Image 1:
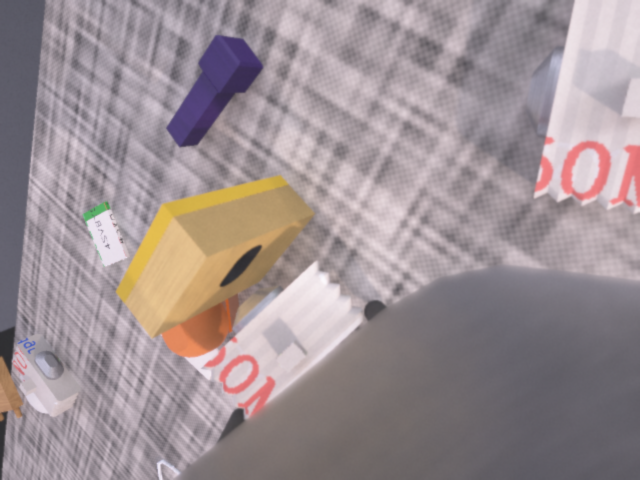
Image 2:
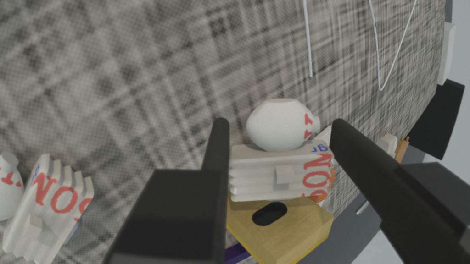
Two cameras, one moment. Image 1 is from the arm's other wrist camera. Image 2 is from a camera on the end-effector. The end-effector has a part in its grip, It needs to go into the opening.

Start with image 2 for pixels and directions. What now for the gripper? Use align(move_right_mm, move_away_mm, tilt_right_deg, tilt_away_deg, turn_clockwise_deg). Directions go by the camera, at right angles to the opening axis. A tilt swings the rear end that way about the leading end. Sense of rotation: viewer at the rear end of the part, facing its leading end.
align(-5.0, -2.5, 2, -5, -35)

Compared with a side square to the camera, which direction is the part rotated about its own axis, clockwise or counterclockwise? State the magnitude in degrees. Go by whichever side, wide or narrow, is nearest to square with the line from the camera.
9° counterclockwise
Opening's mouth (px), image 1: (240,266)
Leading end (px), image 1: (249,298)
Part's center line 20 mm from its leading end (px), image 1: (287,341)
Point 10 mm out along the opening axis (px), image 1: (258,287)
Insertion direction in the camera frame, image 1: [-0.66, -0.73, 0.19]
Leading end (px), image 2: (279,198)
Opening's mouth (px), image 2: (270,213)
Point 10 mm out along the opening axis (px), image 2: (270,201)
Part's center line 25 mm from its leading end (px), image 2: (280,161)
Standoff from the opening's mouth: 10 mm
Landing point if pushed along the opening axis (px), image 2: (278,210)
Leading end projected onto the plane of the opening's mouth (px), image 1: (230,276)
